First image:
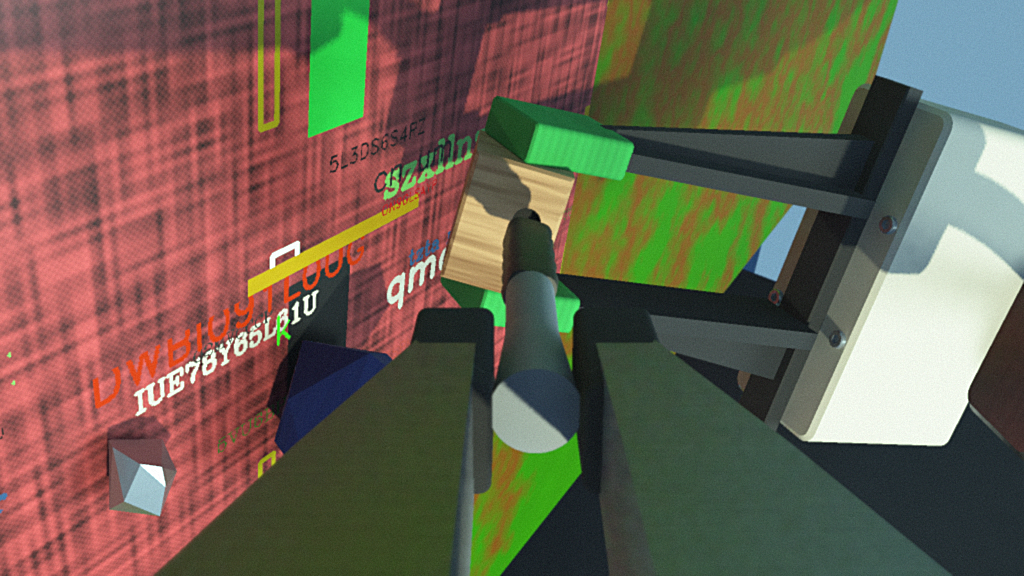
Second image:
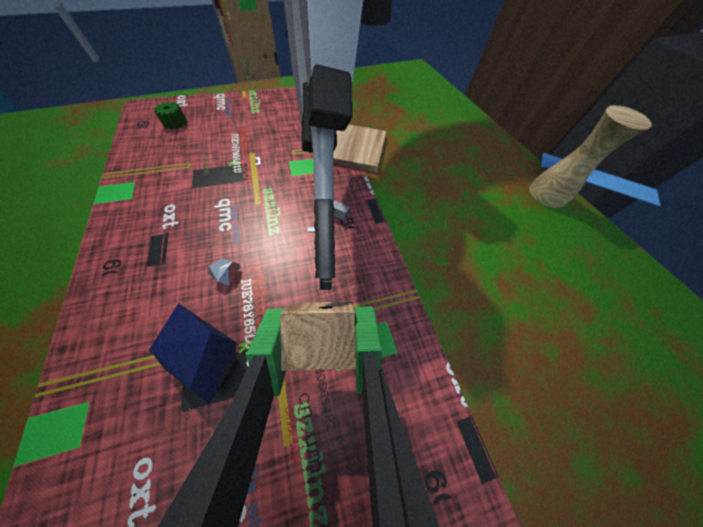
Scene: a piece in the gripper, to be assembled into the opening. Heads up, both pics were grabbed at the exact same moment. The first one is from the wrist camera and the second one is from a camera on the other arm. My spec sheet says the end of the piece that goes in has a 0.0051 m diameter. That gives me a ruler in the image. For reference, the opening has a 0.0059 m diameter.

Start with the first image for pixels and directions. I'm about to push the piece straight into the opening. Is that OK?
Yes. It's lined up and straight, so slide it straight in.

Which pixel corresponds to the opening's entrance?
[526, 222]

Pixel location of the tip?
[526, 232]

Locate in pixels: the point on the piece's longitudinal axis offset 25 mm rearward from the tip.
[528, 270]

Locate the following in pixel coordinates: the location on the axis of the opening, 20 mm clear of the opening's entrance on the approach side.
[527, 250]

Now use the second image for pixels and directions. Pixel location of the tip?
[325, 289]

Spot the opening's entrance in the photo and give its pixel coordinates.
[326, 307]

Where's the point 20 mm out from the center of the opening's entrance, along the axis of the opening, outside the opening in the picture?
[325, 260]

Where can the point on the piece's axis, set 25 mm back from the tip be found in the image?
[324, 230]

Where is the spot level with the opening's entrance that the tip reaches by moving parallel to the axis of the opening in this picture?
[326, 307]

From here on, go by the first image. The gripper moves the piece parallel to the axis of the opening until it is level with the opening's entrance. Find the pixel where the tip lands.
[526, 222]
